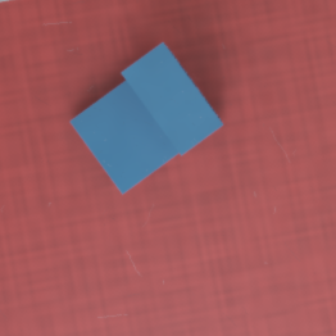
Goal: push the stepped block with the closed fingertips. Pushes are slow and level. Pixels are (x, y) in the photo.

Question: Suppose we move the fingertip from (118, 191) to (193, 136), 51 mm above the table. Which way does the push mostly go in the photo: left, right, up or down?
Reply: right

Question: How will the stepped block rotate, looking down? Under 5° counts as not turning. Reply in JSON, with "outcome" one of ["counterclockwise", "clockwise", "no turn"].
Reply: {"outcome": "counterclockwise"}
